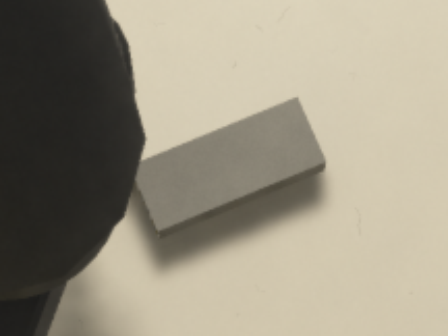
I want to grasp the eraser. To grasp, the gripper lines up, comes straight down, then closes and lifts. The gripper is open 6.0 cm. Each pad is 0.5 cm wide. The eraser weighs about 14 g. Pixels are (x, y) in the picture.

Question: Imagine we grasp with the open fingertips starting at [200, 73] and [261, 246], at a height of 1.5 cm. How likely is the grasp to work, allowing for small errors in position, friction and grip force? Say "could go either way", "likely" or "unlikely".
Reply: unlikely
